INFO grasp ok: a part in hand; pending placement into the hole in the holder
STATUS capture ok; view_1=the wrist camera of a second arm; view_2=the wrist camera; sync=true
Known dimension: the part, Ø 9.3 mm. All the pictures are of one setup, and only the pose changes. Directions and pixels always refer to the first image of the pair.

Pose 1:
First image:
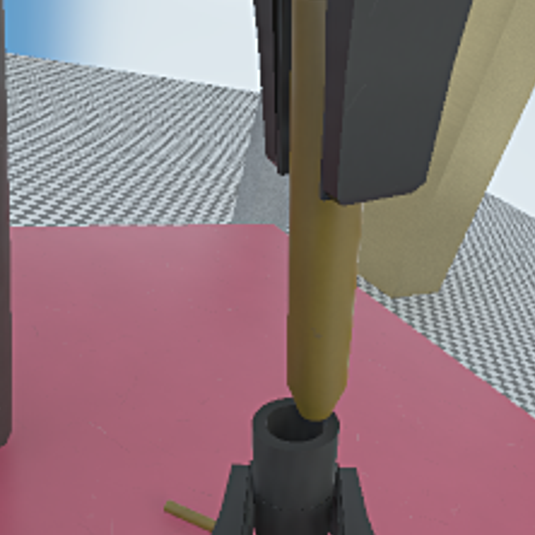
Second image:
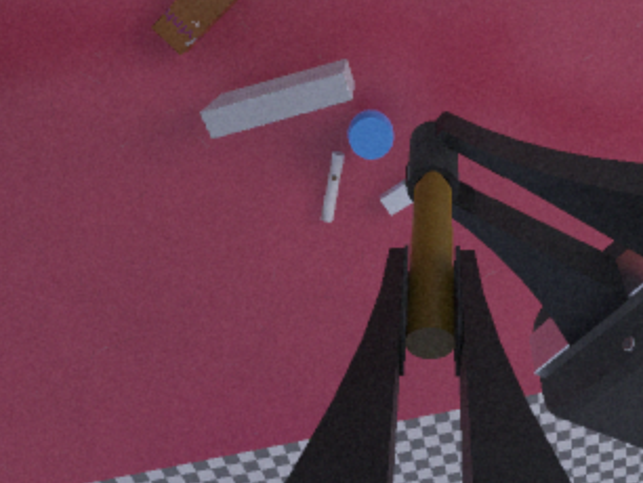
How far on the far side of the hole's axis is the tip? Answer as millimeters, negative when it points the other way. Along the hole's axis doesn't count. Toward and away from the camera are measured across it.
2.0

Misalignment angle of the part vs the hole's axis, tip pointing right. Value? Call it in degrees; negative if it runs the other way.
0
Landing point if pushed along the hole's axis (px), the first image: (314, 416)

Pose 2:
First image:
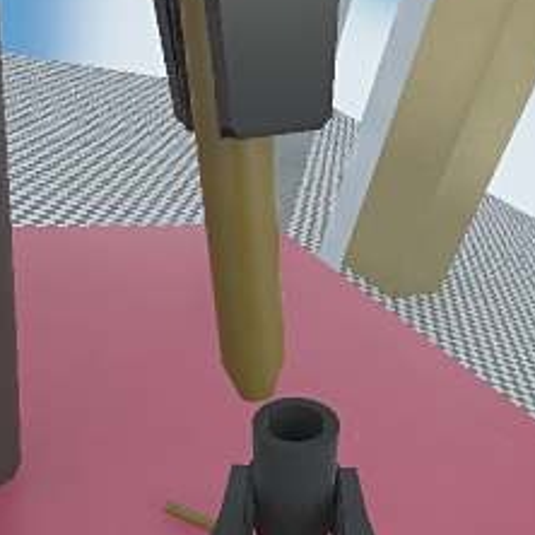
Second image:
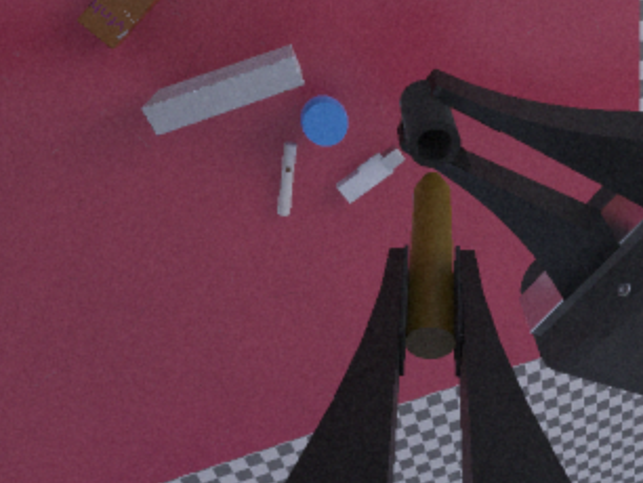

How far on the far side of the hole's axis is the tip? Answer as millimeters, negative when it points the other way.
-1.8

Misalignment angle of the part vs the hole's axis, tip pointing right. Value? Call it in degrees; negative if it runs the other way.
4
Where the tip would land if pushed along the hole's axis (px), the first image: (256, 429)

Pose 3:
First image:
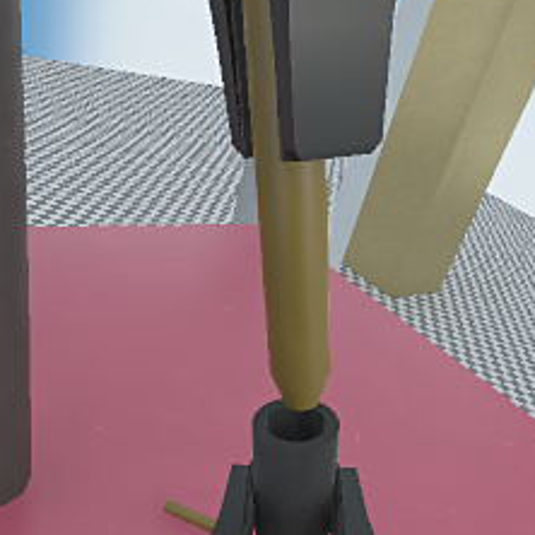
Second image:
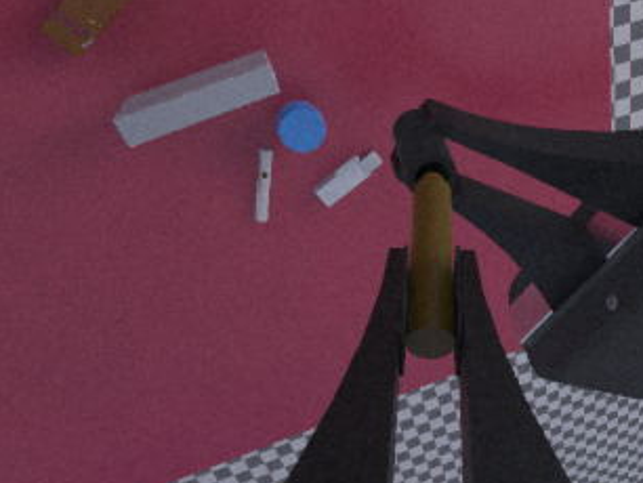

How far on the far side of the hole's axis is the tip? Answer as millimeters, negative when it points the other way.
1.1

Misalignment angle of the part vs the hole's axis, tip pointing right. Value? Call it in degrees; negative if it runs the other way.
5
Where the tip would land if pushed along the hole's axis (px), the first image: (301, 418)

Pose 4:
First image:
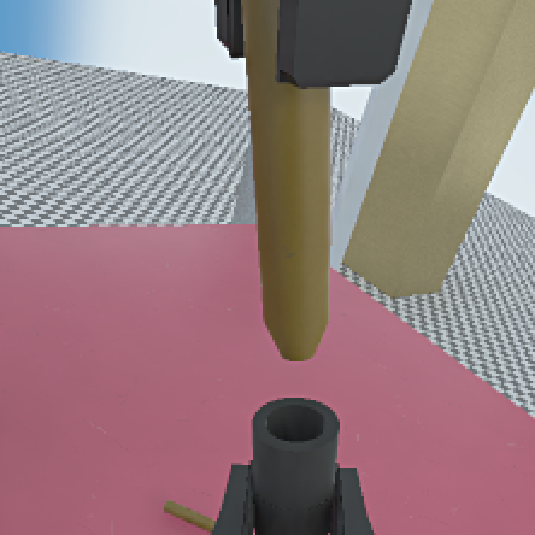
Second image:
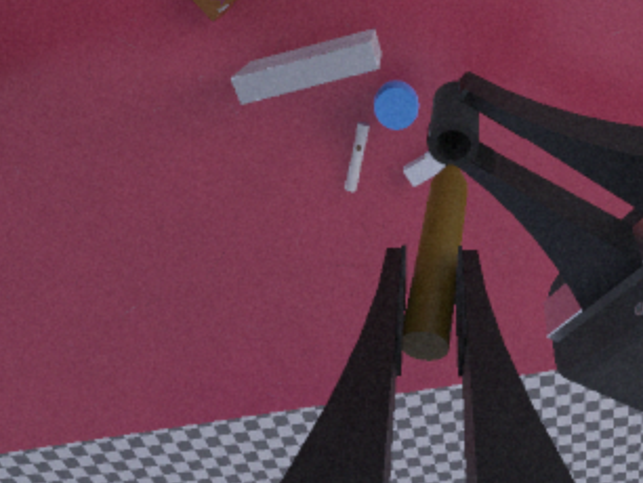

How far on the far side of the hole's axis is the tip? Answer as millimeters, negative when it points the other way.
0.0

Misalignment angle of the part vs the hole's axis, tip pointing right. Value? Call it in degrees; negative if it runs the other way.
3
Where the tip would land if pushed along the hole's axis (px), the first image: (295, 422)

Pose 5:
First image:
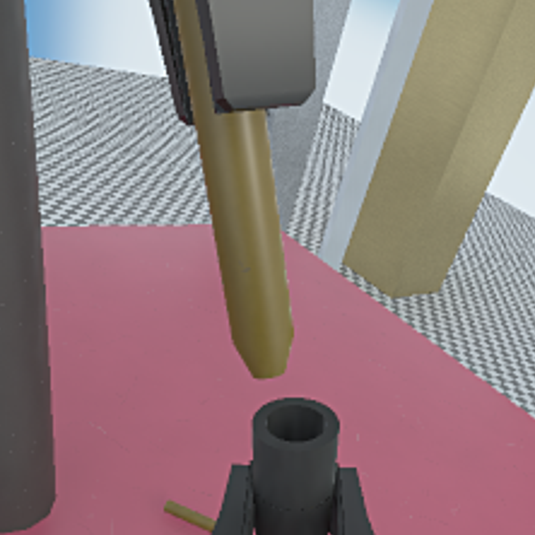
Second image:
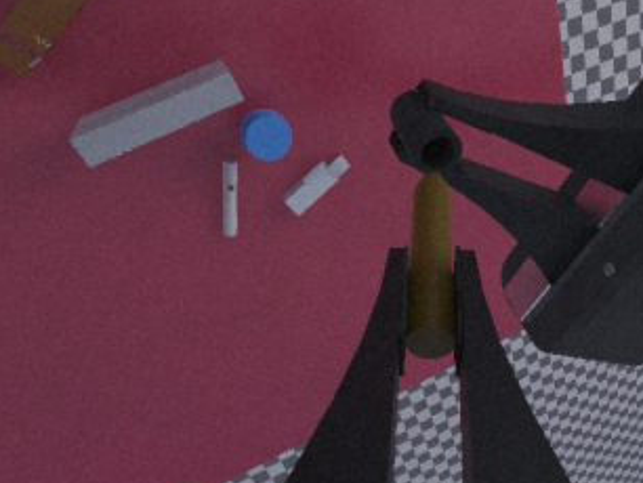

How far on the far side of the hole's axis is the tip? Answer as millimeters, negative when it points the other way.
2.2

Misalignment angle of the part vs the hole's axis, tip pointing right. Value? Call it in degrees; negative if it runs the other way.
9
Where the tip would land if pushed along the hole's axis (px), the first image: (268, 413)

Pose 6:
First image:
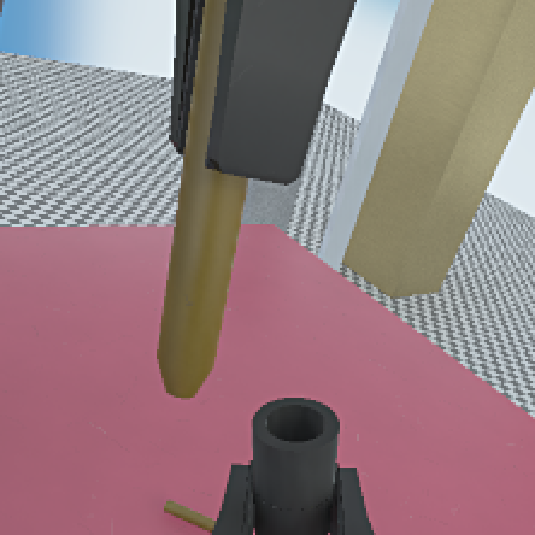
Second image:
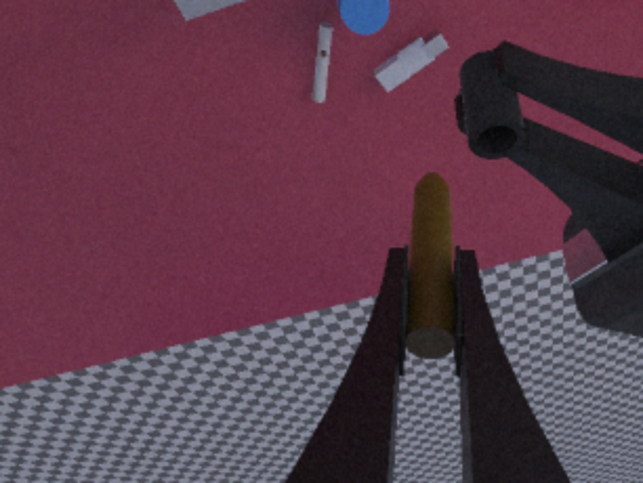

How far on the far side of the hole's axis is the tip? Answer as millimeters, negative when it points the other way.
8.4

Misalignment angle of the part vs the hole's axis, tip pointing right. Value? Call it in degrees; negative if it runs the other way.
-13
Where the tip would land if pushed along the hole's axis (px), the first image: (181, 396)
